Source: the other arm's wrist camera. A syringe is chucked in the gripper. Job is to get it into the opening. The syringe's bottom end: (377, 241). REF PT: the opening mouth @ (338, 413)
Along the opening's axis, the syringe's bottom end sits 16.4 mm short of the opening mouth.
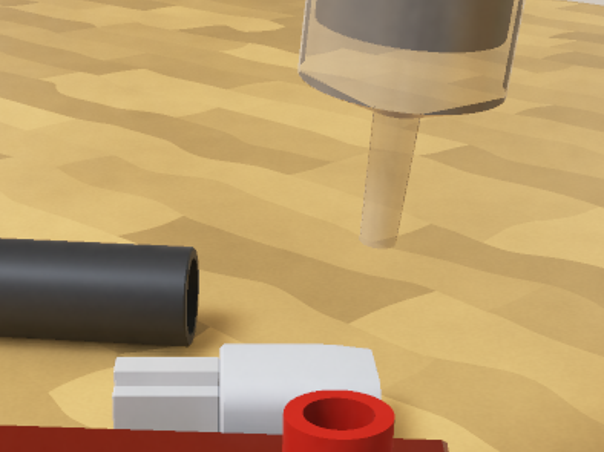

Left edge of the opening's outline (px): (302, 411)
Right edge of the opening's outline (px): (375, 415)
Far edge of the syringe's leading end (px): (377, 234)
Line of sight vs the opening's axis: 63 degrees
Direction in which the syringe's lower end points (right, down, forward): [-0.09, 0.87, 0.48]
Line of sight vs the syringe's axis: 67 degrees
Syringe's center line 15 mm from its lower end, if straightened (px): (385, 96)
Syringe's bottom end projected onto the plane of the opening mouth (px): (369, 385)
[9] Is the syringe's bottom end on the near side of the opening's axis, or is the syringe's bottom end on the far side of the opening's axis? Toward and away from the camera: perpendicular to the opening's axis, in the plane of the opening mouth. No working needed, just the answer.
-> Far side
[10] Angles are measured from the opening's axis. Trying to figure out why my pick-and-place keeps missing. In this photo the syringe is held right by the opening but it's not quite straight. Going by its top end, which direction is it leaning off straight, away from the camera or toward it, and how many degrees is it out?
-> Toward the camera, 4°
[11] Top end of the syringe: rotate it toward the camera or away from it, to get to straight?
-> Away
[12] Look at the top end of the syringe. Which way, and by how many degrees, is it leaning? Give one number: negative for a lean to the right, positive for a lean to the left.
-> -5°
